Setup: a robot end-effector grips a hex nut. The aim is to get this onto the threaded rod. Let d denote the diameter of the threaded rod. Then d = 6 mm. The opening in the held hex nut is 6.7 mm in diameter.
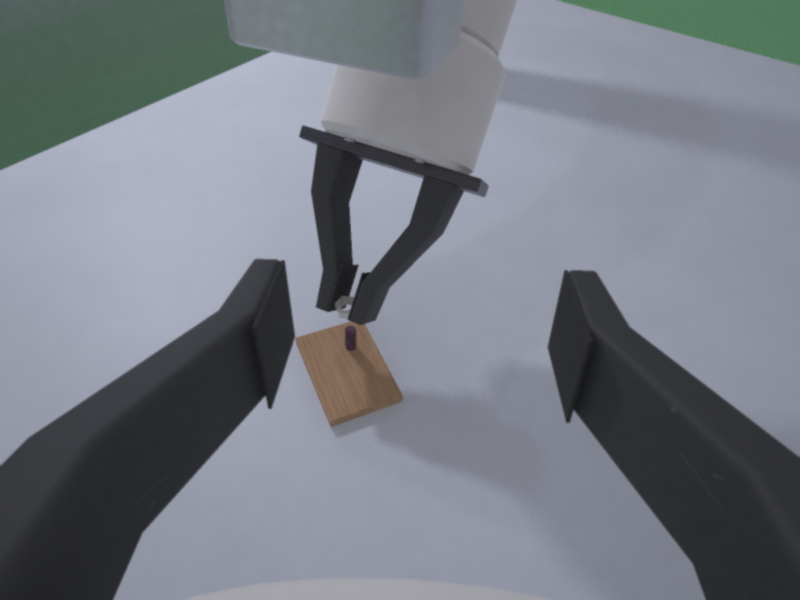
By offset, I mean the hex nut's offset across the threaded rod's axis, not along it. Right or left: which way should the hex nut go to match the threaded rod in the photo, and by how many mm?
Right, 1.4 mm
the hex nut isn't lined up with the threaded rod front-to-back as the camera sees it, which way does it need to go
back, away from the camera
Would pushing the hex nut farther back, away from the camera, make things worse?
No
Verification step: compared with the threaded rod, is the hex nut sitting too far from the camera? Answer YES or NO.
NO
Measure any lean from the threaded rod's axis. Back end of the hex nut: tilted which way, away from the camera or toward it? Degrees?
Toward the camera, 9°
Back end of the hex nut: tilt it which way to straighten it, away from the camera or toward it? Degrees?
Away from the camera, 9°
